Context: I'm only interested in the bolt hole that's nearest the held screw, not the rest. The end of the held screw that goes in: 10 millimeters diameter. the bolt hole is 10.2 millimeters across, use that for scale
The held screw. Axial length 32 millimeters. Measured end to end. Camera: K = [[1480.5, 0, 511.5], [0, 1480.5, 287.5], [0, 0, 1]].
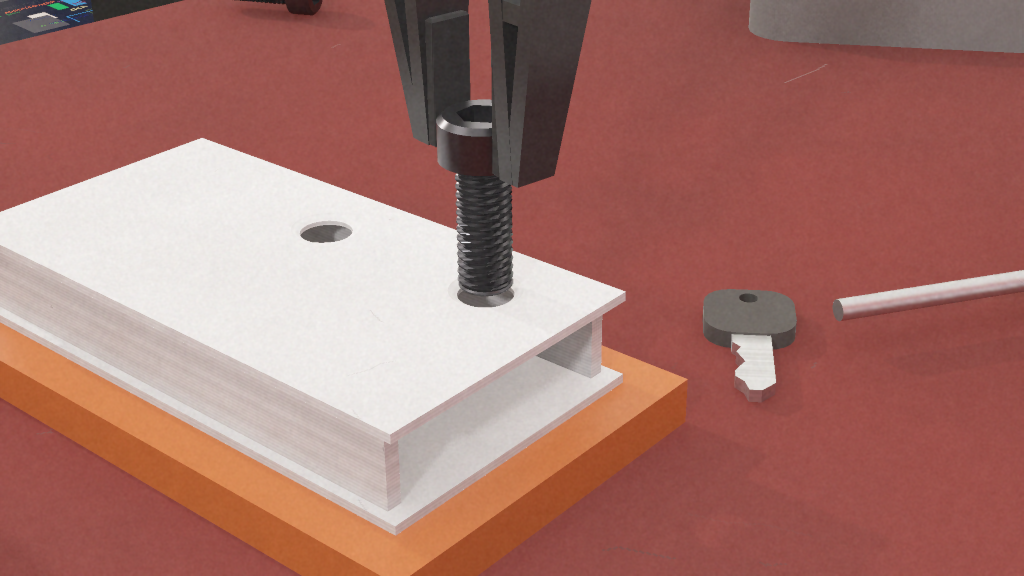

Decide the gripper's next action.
It's lined up and straight, so push it straight in.
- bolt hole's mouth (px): (485, 289)
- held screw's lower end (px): (485, 284)
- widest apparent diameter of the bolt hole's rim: 57 px
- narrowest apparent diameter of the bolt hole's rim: 27 px
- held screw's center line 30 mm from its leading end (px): (482, 125)
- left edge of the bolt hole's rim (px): (456, 290)
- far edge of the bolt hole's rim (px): (485, 276)
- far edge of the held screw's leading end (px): (485, 272)
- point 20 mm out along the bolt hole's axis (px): (483, 185)
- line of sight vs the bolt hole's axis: 62°
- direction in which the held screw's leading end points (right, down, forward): [0.01, 0.89, 0.46]
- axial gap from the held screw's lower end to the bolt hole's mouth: 1.0 mm
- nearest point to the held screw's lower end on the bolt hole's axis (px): (485, 284)
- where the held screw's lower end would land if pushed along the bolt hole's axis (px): (485, 289)
